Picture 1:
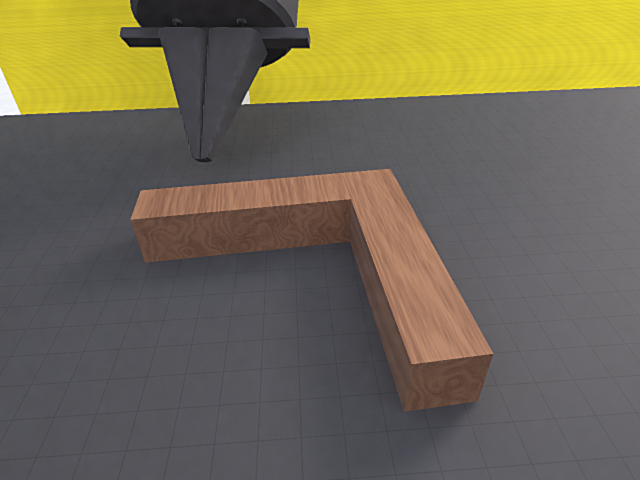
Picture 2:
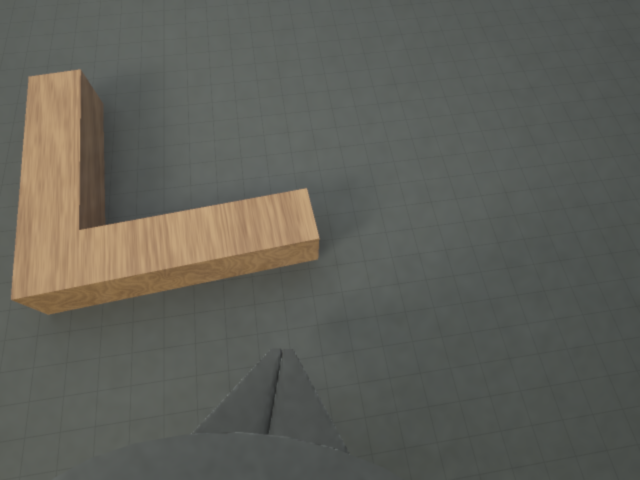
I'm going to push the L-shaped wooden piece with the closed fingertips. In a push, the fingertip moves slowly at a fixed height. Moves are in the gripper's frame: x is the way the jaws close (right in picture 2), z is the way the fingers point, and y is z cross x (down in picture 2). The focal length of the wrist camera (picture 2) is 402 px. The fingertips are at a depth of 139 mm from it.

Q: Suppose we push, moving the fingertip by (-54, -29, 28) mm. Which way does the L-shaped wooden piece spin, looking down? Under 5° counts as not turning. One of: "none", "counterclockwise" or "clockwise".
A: none

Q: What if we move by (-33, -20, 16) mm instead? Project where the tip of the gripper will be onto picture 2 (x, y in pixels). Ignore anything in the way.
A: (194, 279)
